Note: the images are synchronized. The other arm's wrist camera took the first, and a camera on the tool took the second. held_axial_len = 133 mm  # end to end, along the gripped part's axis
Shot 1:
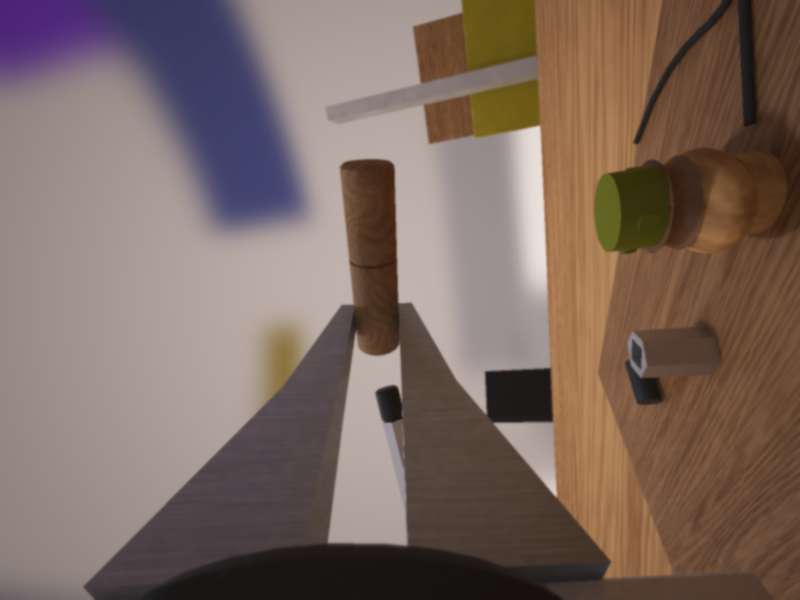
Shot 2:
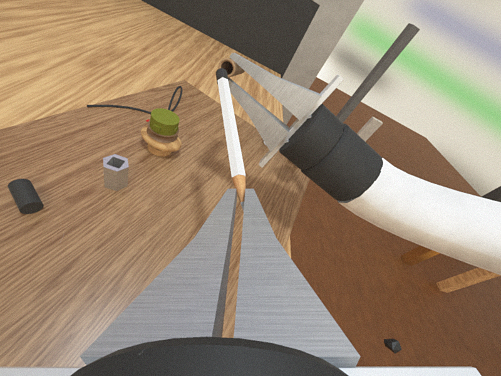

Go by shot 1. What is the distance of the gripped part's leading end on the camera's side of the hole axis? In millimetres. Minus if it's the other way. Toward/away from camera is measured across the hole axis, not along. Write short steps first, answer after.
Shot 1: leading end at (386, 387), hole at (378, 343)
Shot 2: leading end at (221, 73), hole at (226, 68)
Let g be the gap along the axis, d the offset away from shot 1's camera, and s the offset to the right in shot 1
s ≈ 1.9 mm
In shot 1 it looks 18.9 mm out along the axis: 0.8 g - 0.6 d = 18.9
In shot 2 it looks 5.3 mm out along the axis: 0.25 g + 0.63 d + 0.73 s = 5.3
Solving: g = 21.8 mm, d = -2.4 mm
So: 2.4
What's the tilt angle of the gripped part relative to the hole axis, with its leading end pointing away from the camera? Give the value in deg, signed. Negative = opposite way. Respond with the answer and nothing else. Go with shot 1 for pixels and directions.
34
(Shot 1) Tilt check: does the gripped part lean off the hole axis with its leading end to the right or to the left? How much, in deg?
left, 11°
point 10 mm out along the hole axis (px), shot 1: (380, 362)
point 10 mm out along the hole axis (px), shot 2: (224, 68)
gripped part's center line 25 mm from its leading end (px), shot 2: (224, 91)
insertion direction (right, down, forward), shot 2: [0.14, -0.50, 0.86]
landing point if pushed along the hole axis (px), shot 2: (227, 71)
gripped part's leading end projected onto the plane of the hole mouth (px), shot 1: (383, 346)
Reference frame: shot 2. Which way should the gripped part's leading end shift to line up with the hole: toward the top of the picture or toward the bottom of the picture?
up
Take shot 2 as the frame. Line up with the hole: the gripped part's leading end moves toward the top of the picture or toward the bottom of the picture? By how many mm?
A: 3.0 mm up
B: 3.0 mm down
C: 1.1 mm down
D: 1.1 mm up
A
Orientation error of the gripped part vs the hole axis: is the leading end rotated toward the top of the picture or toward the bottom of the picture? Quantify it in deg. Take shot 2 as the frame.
up, 31°
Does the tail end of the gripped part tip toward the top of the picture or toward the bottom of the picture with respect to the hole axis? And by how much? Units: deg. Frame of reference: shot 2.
down, 31°
